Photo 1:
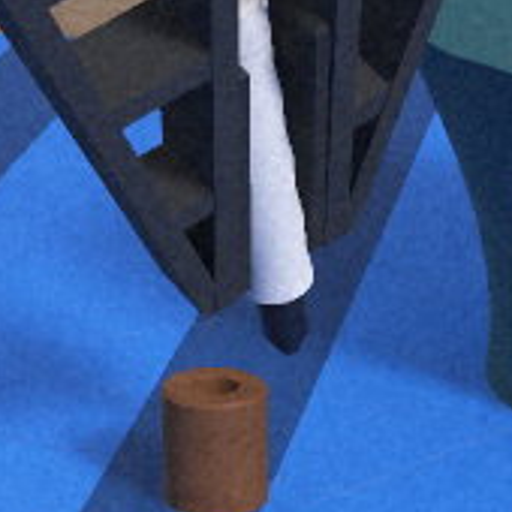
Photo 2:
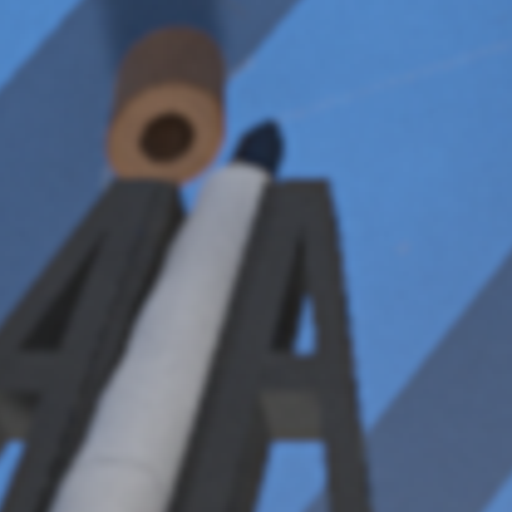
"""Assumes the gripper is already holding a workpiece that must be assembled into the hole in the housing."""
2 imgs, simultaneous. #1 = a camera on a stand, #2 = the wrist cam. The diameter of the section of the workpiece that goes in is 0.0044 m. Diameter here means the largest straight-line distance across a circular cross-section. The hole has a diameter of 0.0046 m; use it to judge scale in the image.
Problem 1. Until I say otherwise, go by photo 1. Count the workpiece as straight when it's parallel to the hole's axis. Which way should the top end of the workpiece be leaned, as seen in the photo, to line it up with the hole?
Right
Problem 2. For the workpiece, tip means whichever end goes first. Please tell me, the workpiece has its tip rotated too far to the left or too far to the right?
Too far to the right.
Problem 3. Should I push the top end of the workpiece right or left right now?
Right
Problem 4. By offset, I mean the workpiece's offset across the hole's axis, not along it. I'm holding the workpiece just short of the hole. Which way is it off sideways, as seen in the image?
Right.
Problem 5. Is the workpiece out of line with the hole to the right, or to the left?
right
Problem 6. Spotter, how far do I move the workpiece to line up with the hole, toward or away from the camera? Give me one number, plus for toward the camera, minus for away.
+4.9 mm
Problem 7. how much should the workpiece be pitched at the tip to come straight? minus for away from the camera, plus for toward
+21°
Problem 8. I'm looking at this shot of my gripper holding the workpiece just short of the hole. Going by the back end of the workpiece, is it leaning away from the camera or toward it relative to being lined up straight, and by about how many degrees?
Toward the camera, 21°
